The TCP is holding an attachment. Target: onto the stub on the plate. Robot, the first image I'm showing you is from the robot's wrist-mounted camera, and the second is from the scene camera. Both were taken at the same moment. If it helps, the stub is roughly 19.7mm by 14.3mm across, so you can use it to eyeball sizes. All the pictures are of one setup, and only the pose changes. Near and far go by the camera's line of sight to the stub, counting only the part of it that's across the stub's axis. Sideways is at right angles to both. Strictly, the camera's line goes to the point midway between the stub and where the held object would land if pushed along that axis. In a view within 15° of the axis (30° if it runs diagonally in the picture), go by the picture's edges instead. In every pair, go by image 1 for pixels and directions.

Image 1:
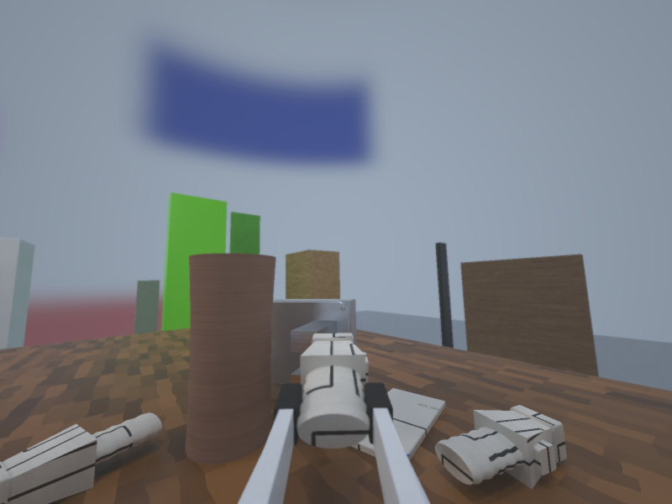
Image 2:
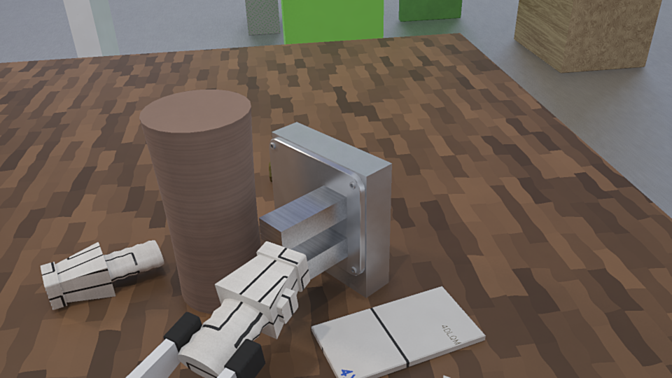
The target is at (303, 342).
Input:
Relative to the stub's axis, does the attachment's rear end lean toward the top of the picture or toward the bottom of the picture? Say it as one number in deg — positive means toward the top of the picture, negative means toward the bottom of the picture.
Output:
-8

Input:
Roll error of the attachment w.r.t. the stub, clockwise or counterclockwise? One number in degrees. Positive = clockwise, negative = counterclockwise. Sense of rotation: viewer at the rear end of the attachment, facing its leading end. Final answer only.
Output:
2

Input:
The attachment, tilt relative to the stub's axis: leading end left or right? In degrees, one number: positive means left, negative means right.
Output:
16

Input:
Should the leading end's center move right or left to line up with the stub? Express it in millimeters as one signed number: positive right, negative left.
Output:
-23.1
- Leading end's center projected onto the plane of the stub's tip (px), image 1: (335, 345)
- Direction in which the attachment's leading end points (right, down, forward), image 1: [-0.01, -0.03, 1.00]

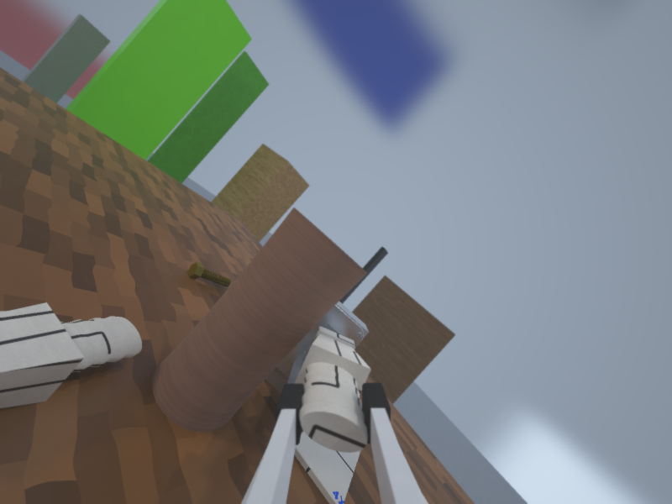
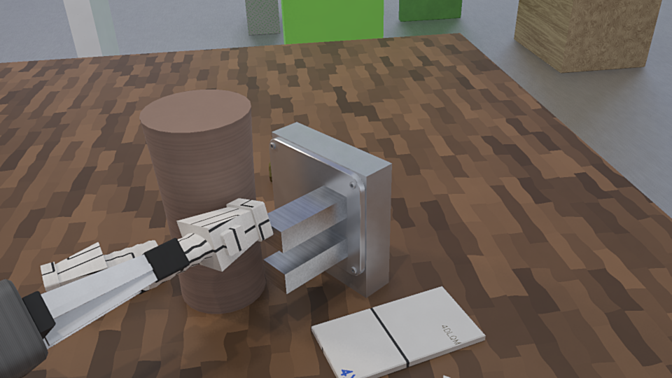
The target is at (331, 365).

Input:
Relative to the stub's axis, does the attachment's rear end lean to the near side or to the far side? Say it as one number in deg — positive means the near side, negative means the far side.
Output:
-1

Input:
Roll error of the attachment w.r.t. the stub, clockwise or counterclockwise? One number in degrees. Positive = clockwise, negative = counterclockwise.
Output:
-17

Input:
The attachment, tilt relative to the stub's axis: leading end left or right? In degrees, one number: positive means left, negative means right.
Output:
2

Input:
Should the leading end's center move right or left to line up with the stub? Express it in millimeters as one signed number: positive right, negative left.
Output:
0.7
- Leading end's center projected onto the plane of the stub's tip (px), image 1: (330, 345)
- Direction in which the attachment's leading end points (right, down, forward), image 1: [-0.04, -0.05, 1.00]

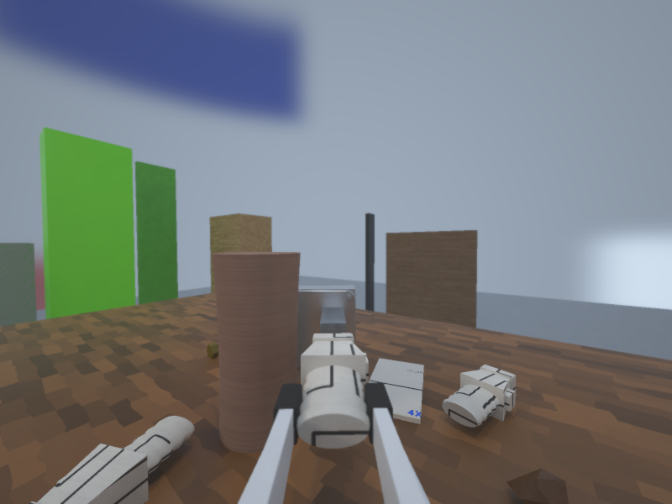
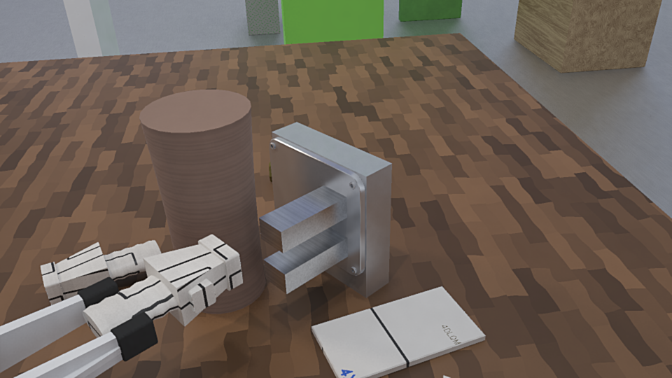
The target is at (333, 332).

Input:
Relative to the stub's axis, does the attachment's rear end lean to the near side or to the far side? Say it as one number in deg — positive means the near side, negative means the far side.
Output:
0

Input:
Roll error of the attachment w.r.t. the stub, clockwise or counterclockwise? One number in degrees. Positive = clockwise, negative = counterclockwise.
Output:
0

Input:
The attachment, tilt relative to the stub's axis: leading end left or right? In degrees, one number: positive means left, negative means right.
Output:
0

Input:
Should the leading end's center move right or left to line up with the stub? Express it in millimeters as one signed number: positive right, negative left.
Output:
0.0
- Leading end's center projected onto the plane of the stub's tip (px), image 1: (333, 332)
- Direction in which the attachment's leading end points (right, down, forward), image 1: [-0.01, -0.03, 1.00]

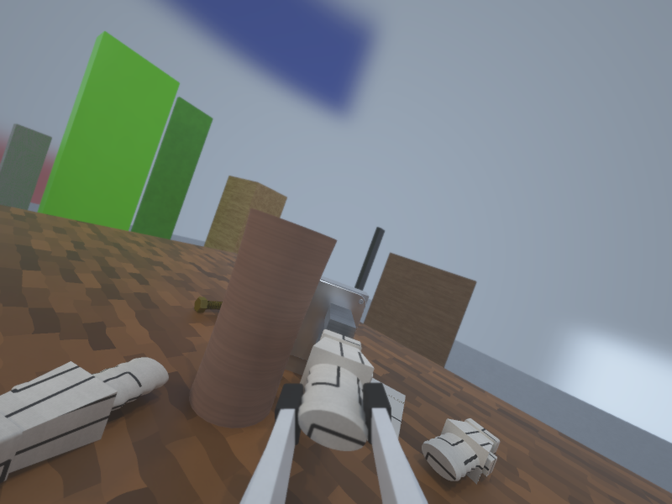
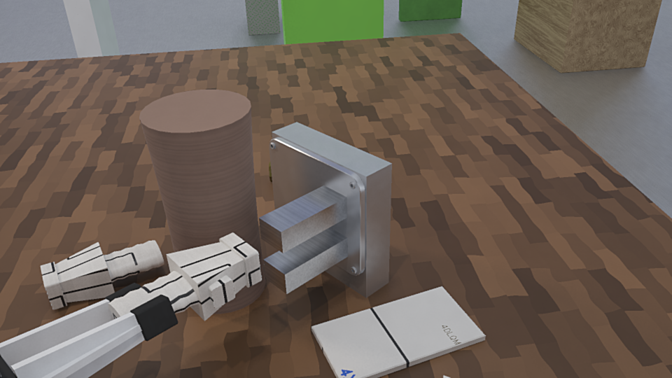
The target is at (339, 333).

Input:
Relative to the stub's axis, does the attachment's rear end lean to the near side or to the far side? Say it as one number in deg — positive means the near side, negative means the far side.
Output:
1

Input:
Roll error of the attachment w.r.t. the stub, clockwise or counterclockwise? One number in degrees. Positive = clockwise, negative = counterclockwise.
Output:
-1

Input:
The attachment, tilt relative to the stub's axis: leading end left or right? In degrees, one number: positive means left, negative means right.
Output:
-2

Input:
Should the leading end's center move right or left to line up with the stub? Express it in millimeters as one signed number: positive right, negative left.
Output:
2.0
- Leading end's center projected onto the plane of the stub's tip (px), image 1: (337, 339)
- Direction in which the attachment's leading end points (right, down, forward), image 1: [0.03, -0.01, 1.00]

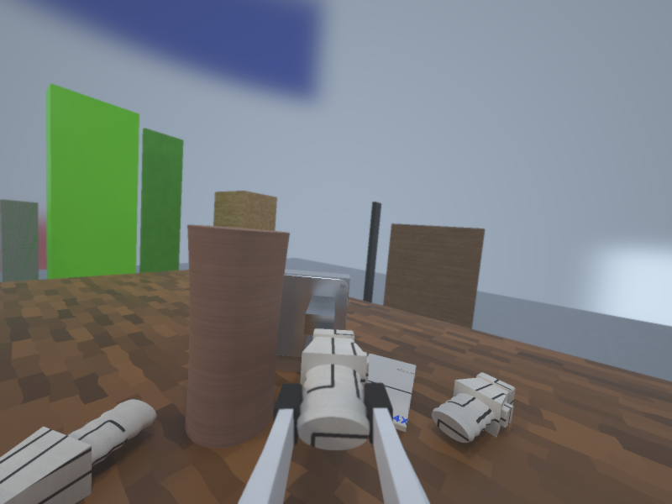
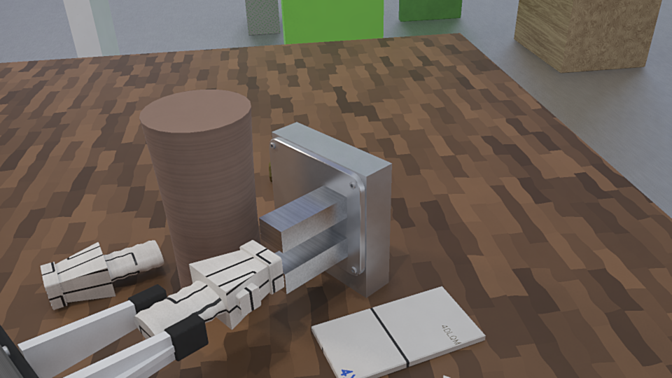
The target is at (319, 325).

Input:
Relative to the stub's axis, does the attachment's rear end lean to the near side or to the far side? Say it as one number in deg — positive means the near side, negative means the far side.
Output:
0

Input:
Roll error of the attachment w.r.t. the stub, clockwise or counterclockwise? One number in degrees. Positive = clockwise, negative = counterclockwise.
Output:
-1

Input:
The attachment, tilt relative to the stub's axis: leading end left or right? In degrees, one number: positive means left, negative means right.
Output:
1

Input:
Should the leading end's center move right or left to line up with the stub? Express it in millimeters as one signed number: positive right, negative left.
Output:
-10.4
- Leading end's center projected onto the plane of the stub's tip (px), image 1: (333, 337)
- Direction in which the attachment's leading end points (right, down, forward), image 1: [-0.01, -0.08, 1.00]

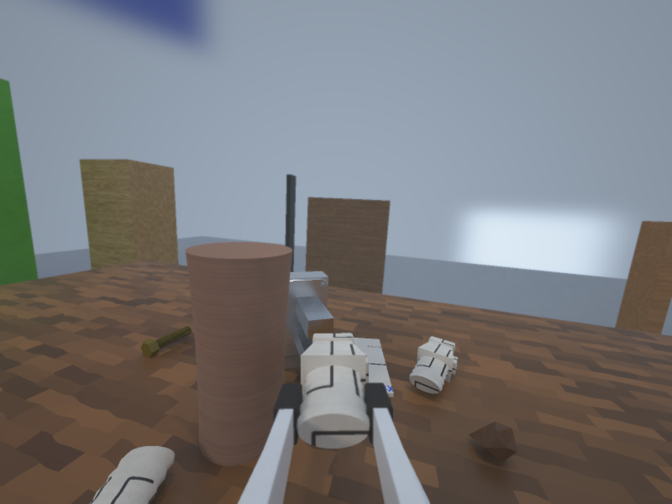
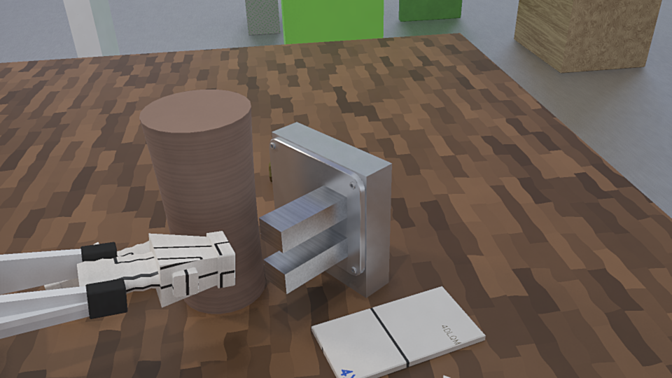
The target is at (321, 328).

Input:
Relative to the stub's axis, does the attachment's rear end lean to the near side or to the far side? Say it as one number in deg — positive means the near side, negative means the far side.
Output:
17

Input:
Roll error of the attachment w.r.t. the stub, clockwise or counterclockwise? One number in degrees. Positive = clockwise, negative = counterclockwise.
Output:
-2

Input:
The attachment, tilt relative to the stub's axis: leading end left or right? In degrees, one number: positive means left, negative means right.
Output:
-12

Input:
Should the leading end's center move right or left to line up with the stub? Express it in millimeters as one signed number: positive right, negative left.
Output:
0.0
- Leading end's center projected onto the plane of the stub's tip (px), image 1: (320, 328)
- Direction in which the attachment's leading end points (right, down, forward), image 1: [-0.01, -0.03, 1.00]
